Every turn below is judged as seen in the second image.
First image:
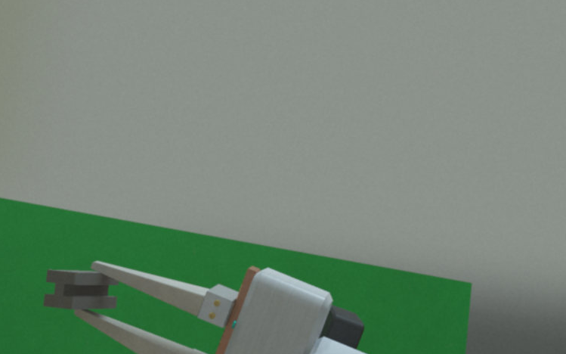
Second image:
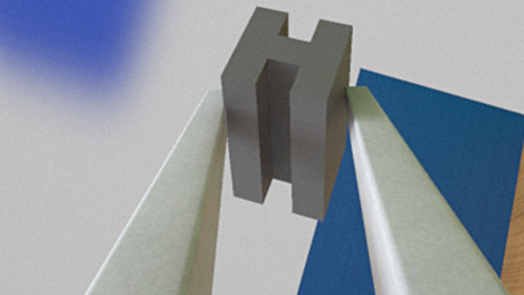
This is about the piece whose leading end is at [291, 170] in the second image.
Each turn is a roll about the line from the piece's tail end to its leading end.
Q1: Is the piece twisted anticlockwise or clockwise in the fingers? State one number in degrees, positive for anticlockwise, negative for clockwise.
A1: -19
